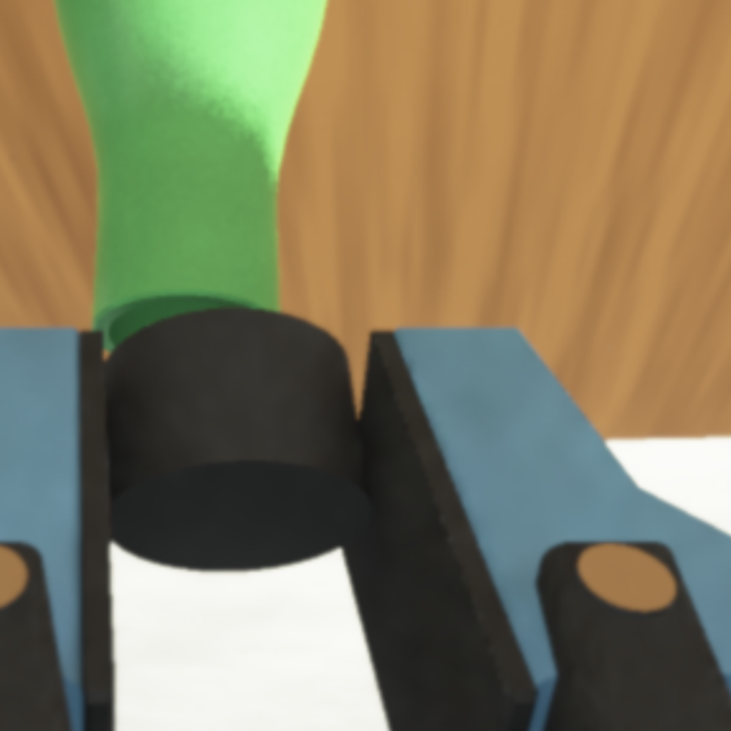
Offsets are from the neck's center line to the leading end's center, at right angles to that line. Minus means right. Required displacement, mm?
2.9 mm

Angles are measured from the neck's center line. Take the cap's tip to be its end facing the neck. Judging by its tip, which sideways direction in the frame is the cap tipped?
Left

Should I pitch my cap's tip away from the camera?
No.

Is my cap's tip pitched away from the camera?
Yes.
